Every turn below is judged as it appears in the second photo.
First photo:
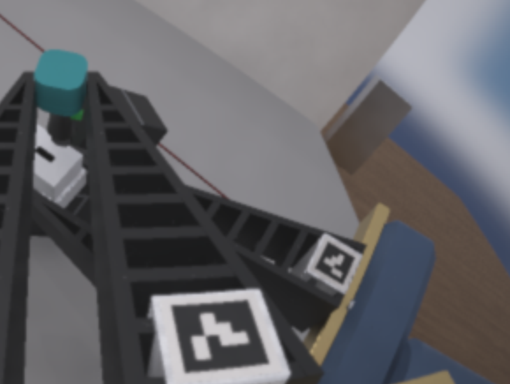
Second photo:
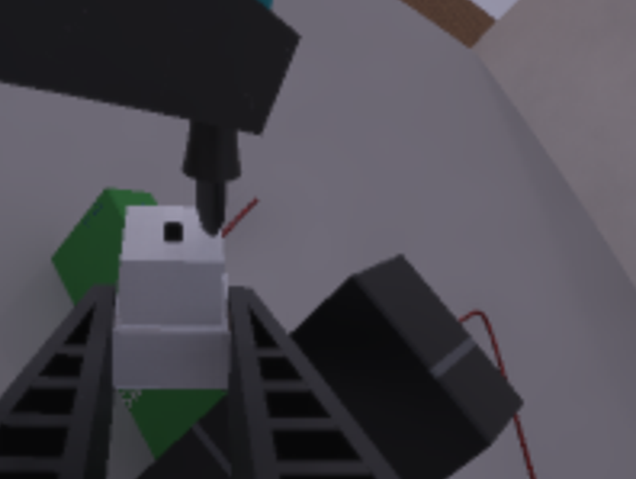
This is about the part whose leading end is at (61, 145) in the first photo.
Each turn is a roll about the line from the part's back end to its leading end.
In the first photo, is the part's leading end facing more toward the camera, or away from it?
Away
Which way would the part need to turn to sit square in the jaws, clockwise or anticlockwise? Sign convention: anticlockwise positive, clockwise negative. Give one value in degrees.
+14
